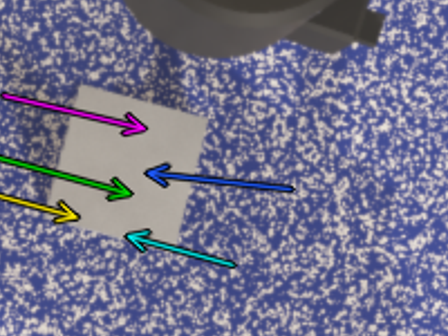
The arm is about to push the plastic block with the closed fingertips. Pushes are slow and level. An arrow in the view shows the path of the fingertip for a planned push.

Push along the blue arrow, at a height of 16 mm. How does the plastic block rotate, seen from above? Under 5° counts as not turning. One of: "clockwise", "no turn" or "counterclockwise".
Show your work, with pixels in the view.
The push goes from (291, 189) to (148, 173).
In the view, it goes mostly left.
The center of mass is at (122, 170).
The push's line passes through the center of mass.
Pushing left, through the center of mass, slides it with almost no turn.
Answer: no turn
